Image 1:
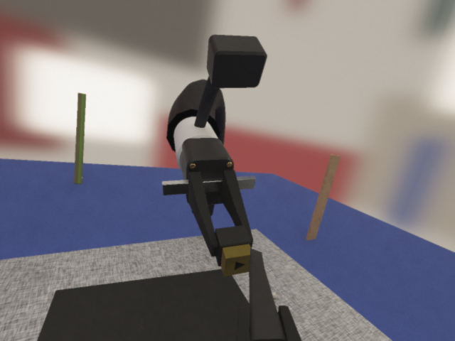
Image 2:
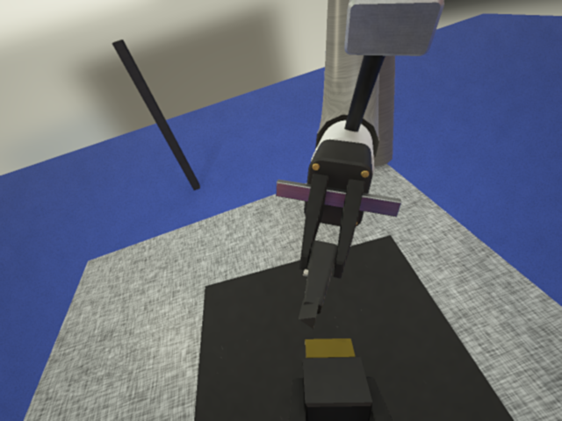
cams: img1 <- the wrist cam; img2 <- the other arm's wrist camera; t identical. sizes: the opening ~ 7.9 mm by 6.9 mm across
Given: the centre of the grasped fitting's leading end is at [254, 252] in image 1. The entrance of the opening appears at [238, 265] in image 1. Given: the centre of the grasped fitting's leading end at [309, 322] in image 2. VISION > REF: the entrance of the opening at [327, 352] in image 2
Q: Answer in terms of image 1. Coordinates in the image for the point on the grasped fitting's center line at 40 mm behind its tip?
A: [265, 329]

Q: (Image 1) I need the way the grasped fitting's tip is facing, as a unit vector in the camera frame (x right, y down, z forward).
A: [-0.01, -0.45, 0.89]

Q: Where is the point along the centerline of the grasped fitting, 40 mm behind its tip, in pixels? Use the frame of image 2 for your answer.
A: [322, 257]

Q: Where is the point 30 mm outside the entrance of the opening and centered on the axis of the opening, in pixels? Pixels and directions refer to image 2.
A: [319, 296]

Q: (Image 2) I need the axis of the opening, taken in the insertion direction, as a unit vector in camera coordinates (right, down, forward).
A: [-0.02, 0.45, -0.89]

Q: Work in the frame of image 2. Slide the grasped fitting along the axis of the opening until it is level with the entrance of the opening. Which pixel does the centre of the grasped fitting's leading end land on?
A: [309, 329]

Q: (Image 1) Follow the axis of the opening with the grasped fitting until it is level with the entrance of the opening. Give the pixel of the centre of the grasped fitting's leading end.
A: [252, 248]

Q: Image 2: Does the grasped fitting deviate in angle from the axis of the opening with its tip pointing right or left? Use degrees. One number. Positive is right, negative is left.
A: -14

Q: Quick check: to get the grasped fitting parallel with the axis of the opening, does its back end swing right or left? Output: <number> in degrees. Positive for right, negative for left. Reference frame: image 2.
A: -14

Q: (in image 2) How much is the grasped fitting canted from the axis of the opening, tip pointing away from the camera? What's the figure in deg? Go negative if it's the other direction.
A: 1

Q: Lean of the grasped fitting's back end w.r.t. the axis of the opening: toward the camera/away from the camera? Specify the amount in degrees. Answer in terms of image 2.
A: toward, 1 degree

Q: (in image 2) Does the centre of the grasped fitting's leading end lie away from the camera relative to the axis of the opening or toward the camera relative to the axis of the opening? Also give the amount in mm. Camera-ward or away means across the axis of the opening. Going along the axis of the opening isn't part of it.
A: toward, 14.2 mm

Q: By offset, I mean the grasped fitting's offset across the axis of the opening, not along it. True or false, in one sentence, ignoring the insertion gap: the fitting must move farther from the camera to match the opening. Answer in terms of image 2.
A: True, it must move farther from the camera.

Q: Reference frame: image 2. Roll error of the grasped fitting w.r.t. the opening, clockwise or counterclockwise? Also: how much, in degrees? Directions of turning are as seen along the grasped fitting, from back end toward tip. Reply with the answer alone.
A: counterclockwise, 7 degrees

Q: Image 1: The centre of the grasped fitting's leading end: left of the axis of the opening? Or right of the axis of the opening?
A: right

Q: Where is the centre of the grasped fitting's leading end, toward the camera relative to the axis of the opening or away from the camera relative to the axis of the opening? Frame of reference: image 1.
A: toward

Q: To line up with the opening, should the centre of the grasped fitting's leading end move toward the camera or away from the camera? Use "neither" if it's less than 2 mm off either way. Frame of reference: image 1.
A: away
